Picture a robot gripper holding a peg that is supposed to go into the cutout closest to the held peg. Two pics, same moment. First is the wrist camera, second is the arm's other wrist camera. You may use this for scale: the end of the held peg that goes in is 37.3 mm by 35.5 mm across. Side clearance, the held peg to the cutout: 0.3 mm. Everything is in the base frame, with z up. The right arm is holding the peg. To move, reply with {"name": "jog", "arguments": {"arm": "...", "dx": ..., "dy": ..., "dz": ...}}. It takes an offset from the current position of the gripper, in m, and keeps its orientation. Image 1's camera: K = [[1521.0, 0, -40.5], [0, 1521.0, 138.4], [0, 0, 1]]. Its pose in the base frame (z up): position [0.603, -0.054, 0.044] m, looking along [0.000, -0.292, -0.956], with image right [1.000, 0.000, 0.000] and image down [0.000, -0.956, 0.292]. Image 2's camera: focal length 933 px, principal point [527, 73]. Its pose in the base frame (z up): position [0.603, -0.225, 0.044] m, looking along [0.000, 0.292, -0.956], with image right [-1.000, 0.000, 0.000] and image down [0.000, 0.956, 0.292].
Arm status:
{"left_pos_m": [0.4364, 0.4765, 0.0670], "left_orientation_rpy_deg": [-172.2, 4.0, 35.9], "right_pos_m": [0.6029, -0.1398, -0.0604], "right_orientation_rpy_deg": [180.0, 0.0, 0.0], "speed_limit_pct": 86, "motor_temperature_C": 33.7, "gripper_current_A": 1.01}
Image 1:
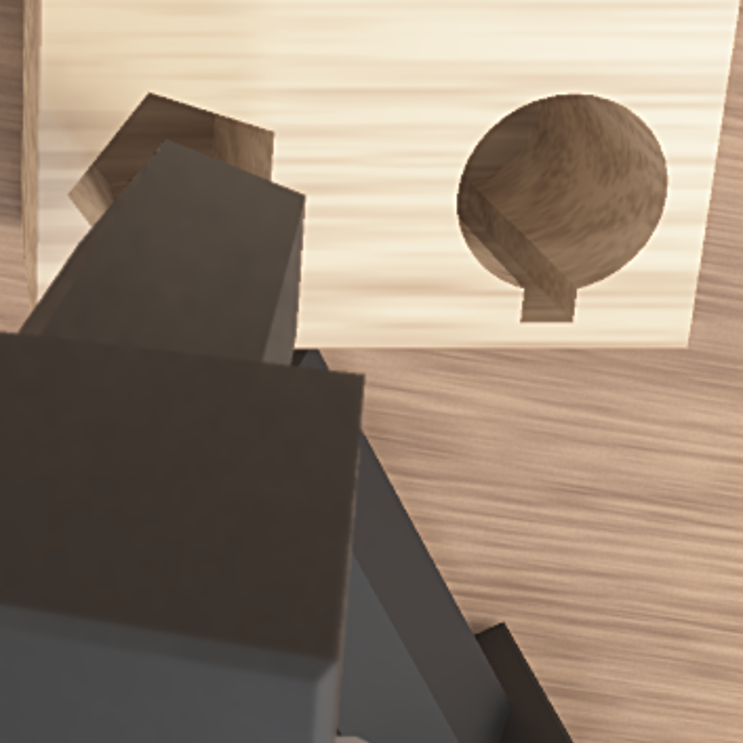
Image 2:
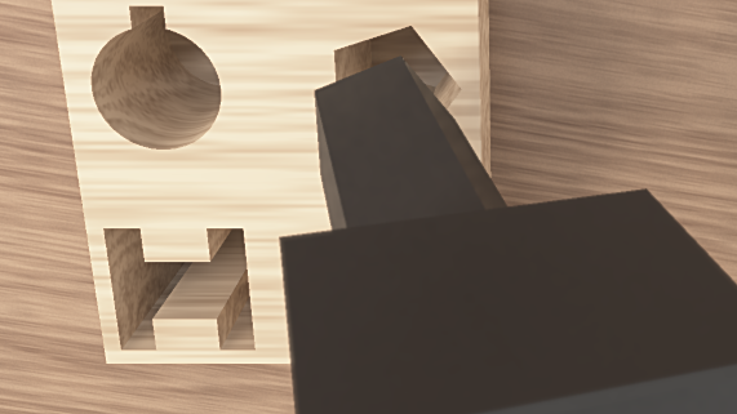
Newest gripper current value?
1.01 A
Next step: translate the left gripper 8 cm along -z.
{"name": "jog", "arguments": {"arm": "left", "dx": 0.0000, "dy": 0.0000, "dz": -0.0800}}
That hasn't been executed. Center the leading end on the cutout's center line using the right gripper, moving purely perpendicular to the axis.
{"name": "jog", "arguments": {"arm": "right", "dx": 0.0010, "dy": -0.0003, "dz": 0.0000}}
